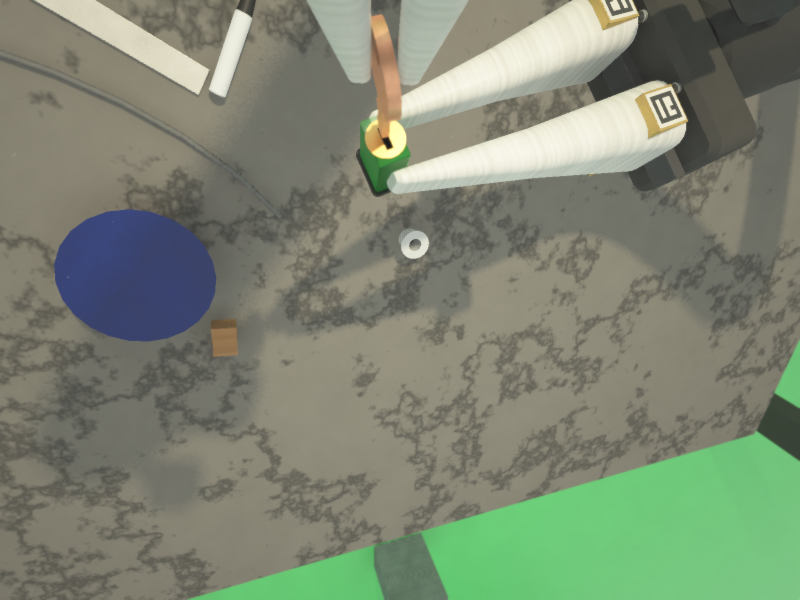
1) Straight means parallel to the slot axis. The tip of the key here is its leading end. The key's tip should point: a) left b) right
a
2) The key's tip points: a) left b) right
b
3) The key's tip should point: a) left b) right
a
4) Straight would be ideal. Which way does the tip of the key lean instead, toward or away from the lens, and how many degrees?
Away from the lens, 3.5°
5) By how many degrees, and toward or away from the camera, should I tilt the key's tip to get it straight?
3.5 degrees, toward the camera.
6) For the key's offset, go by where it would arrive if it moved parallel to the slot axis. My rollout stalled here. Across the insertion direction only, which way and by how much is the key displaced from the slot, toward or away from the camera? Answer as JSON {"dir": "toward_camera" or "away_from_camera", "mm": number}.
{"dir": "away_from_camera", "mm": 2.4}
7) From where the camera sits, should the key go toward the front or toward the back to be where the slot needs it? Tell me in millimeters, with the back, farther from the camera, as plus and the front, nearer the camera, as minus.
-2.4 mm
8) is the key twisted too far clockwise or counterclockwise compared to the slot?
clockwise
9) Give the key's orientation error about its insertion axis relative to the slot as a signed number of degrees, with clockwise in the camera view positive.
9.4°
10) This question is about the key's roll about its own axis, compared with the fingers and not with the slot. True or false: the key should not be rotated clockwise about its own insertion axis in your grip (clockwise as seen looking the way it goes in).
False
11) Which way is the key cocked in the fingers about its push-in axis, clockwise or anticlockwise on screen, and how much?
anticlockwise, 15.3°
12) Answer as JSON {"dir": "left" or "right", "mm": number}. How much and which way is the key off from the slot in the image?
{"dir": "left", "mm": 1.4}
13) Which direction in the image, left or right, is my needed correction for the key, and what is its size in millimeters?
Right, 1.4 mm
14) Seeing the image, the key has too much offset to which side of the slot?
The left
